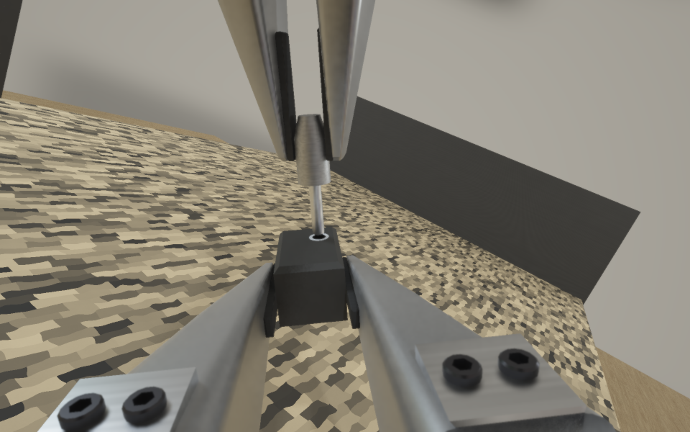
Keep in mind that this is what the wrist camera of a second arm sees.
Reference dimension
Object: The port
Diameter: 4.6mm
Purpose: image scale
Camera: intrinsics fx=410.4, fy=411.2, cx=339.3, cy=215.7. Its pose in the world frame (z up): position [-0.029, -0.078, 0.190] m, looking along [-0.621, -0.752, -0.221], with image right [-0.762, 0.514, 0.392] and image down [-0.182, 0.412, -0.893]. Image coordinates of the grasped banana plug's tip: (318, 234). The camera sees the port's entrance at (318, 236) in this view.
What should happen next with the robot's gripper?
It's lined up and straight, so guide it straight in.

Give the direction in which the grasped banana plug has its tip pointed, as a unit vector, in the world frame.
[-0.42, 0.18, -0.89]

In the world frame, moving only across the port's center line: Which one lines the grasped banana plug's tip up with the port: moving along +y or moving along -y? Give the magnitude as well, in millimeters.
0 mm

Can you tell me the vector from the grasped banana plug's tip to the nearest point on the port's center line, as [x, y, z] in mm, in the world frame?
[0.0, 0.0, 0.0]

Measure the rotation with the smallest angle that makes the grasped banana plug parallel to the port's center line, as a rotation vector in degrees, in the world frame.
[0, 0, 0]
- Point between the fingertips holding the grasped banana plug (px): (312, 159)
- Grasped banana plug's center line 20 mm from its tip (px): (314, 175)
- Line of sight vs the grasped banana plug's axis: 69°
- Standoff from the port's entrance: 1 mm
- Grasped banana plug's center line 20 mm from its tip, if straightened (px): (314, 175)
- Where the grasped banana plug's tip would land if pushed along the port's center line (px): (318, 236)
